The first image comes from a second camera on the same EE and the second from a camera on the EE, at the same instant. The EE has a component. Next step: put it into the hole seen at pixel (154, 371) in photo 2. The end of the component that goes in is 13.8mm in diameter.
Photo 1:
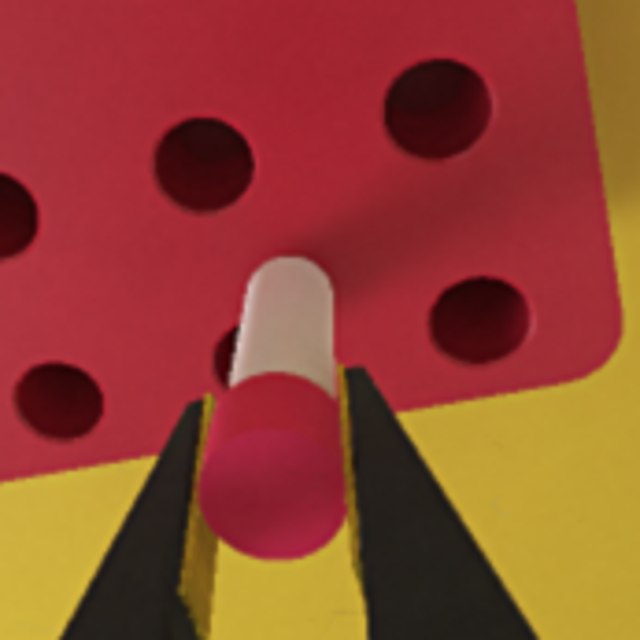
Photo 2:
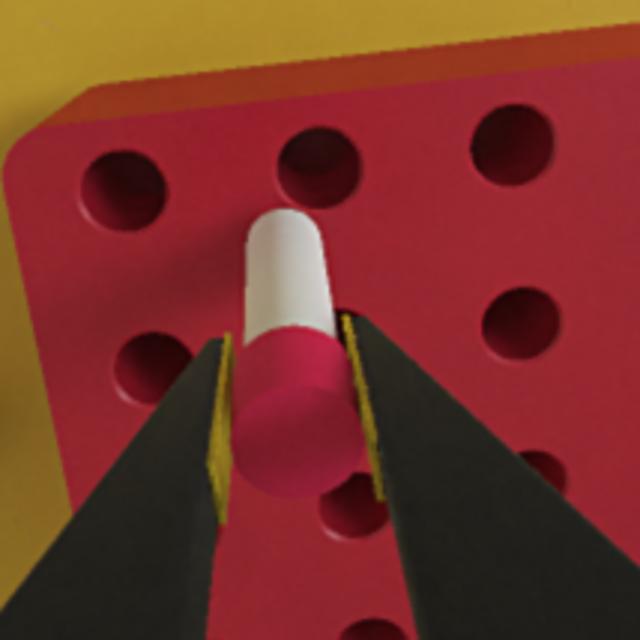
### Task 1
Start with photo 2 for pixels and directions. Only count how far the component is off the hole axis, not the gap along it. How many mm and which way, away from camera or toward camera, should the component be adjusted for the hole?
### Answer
31.1 mm away from the camera.

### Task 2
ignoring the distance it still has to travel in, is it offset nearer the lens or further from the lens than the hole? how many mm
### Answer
nearer the lens, 31.1 mm
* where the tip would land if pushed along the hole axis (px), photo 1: (289,290)
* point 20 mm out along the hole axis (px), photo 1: (454,151)
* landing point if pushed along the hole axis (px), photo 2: (283,238)
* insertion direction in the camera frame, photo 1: [0.13, -0.38, 0.91]
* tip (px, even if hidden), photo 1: (289,294)
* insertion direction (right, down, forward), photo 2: [-0.05, -0.27, 0.96]
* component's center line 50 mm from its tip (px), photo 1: (277,439)
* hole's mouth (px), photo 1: (437,111)
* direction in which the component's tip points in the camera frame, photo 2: [-0.06, -0.34, 0.94]
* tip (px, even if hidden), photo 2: (283,241)

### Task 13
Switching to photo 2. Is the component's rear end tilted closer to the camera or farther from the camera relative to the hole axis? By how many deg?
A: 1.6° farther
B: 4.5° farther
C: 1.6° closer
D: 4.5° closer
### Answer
B

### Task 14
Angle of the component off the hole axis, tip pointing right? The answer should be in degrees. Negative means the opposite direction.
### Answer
-1.2

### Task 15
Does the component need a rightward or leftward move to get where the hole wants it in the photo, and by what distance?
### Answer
Leftward, 21.2 mm

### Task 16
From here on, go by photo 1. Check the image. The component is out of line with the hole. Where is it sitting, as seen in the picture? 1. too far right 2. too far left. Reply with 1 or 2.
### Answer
2

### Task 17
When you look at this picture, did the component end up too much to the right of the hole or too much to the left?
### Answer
left
